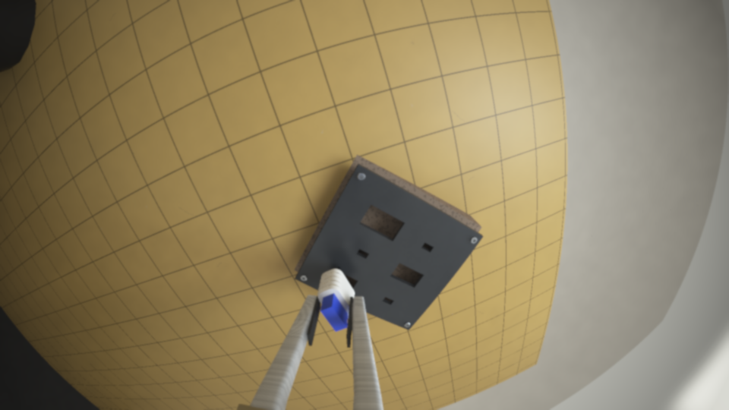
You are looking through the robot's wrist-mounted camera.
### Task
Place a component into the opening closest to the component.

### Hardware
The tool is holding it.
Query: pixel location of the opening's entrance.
[345, 281]
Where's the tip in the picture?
[339, 274]
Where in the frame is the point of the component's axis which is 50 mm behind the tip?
[333, 319]
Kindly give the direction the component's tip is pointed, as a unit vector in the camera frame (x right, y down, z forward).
[-0.01, -0.30, 0.95]
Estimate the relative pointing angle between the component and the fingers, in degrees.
2 deg
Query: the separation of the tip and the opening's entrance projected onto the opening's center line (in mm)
1 mm
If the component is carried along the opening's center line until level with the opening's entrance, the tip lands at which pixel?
[339, 274]
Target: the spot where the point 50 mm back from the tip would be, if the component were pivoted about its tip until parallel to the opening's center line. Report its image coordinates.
[331, 320]
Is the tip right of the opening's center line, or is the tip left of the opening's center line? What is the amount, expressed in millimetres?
Left, 5 mm
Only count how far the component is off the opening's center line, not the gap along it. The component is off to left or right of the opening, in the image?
Left
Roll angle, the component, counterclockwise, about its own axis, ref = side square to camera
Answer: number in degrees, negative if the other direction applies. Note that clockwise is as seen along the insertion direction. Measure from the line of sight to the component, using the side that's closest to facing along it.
35
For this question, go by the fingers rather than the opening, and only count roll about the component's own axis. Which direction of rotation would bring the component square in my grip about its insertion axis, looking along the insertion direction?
Clockwise
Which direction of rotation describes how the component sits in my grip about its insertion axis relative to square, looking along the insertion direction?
Counterclockwise
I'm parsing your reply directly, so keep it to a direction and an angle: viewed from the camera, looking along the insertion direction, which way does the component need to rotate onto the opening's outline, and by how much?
counterclockwise 34°
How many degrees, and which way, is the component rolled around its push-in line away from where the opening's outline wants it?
34° clockwise.
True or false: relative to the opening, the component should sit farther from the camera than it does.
True
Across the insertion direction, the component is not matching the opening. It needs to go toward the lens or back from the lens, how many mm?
Back from the lens, 5 mm.
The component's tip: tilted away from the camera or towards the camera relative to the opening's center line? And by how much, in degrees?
Away, 2 deg
